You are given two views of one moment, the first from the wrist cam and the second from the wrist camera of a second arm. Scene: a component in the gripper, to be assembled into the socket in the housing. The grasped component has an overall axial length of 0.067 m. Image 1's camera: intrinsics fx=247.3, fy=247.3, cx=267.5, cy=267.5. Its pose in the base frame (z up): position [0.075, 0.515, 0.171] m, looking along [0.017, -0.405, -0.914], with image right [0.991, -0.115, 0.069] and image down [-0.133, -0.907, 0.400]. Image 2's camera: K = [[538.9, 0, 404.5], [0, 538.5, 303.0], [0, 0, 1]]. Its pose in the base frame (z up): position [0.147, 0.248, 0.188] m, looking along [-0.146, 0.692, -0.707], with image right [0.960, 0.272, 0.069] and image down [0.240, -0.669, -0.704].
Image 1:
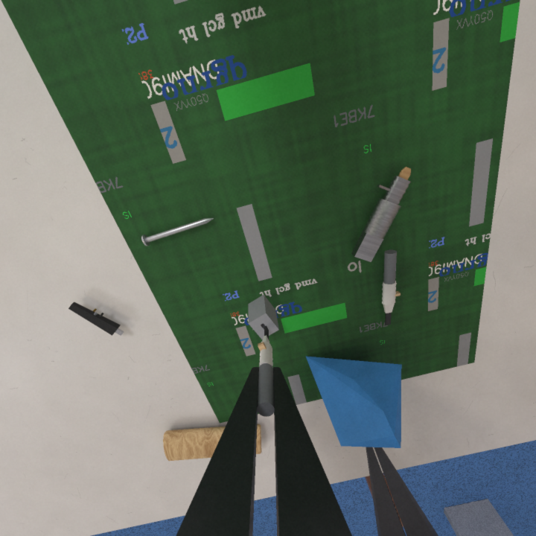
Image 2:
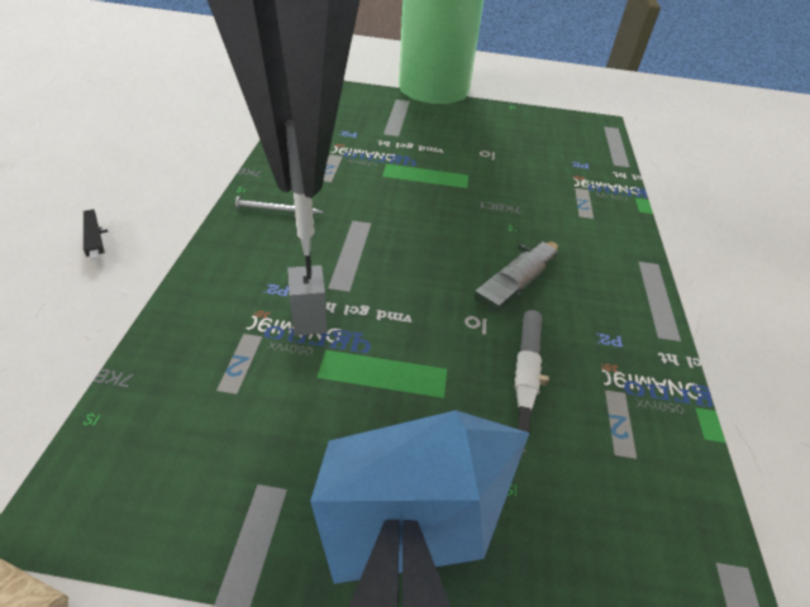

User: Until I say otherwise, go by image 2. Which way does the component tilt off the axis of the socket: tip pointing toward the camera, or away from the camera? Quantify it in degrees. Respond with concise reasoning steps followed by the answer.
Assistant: Tip at (309, 276)
30 mm back along its center line: (304, 215)
If it were straight, that would be at (305, 220)
The difference has a component of 5.4 px away from the camera
At about 1.52 px/mm, that's 5.4 / 1.52 = 3.6 mm
Its back end leans asin(3.6 / 30) = 7° that way, so its tip points toward the camera
Answer: toward, 7°

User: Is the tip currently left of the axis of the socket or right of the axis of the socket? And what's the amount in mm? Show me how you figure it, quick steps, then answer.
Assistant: Tip at (309, 276), socket at (306, 279)
Gap along the axis ≈ 2.4 mm
Pushed straight in, it lands at (309, 280)
Its miss has a component of 3.7 px right
Scale that way ≈ 2.33 px/mm
Offset = 3.7 / 2.33 = 1.6 mm
Answer: right, 1.6 mm
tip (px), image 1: (266, 328)
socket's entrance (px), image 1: (263, 326)
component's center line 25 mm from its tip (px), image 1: (266, 350)
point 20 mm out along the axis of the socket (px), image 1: (265, 345)
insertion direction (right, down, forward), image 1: [-0.07, -0.40, 0.91]
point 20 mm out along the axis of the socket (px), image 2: (303, 243)
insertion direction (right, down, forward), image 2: [-0.07, 0.70, 0.71]
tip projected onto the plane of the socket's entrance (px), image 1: (266, 326)

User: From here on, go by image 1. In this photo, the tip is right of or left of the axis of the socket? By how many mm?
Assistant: right, 1.8 mm

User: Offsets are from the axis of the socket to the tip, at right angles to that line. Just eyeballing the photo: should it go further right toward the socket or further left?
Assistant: It should go further left.
